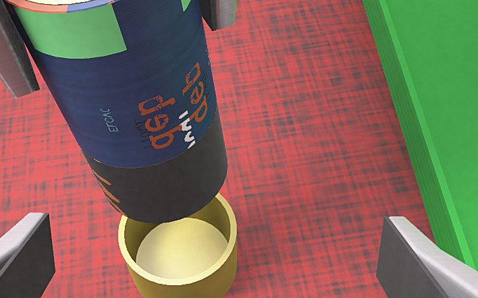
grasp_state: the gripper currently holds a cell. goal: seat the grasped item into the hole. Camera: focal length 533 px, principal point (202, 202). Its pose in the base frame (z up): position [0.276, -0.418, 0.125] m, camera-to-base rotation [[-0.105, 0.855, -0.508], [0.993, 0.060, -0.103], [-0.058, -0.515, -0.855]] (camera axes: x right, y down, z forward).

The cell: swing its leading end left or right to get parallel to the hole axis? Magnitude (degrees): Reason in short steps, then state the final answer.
Leading end at (164, 170)
30 mm back along its center line: (135, 85)
If it were straight, that would be at (147, 89)
The difference has a component of 11.4 px left
At about 4.73 px/mm, that's 11.4 / 4.73 = 2.4 mm
Its top leans asin(2.4 / 30) = 5° that way, so its leading end points right
=> Left, 5°

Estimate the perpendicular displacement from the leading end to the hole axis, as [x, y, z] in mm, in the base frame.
[-0.1, 0.0, 0.0]

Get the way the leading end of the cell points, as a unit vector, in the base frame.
[0.04, 0.10, -0.99]

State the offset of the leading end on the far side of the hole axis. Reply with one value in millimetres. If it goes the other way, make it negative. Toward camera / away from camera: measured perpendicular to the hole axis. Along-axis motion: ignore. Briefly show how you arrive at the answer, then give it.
Leading end at (164, 170), hole at (177, 229)
Gap along the axis ≈ 32.8 mm
Pushed straight in, it lands at (177, 229)
Its miss has a component of 0.2 px toward the camera
Scale that way ≈ 2.81 px/mm
Offset = 0.2 / 2.81 = 0.1 mm
=> -0.1

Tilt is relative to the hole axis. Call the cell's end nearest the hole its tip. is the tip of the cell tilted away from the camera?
no

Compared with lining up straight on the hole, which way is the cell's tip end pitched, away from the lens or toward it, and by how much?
Toward the lens, 4°

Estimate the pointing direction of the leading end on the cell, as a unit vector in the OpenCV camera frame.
[0.15, 0.55, 0.82]

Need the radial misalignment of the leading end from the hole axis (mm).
0.1 mm
